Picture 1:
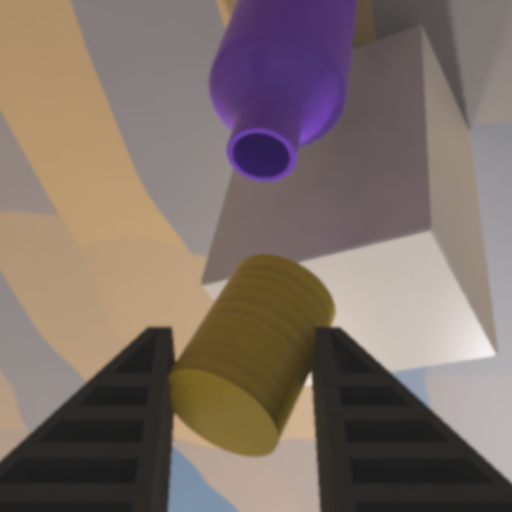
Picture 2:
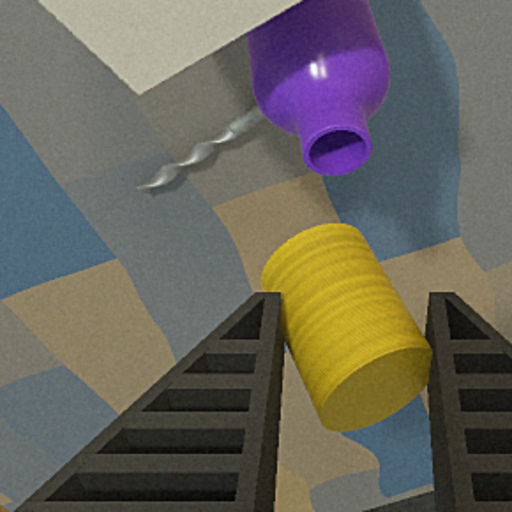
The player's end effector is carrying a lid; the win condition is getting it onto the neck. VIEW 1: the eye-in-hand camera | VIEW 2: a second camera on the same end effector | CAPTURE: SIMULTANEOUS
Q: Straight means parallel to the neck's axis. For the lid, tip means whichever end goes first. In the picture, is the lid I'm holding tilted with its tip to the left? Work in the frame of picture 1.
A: No
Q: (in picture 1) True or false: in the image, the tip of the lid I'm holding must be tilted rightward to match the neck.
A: False
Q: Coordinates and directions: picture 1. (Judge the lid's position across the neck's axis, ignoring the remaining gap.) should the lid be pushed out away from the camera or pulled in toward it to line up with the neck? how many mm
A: pulled in toward the camera, 4 mm
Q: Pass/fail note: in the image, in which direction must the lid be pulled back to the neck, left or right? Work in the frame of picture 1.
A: Left
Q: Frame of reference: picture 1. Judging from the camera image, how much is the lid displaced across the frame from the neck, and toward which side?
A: 10 mm toward the right
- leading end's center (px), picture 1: (284, 294)
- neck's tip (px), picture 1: (261, 155)
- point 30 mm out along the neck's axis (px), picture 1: (235, 261)
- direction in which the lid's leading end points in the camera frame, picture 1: [0.43, -0.54, 0.72]
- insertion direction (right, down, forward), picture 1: [0.17, -0.60, 0.78]
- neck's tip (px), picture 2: (338, 151)
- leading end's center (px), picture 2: (313, 262)
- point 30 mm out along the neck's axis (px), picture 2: (363, 264)
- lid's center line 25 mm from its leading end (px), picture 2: (378, 386)
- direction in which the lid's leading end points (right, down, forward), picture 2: [-0.43, -0.58, 0.69]
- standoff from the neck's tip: 3.2 cm
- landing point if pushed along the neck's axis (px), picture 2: (293, 140)
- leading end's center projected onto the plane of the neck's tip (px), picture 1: (303, 178)
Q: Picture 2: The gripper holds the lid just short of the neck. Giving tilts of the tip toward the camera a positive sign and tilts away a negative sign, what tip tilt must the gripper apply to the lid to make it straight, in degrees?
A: -2.6°
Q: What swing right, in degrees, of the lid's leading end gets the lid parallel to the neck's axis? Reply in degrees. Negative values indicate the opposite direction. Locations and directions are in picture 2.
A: +15.3
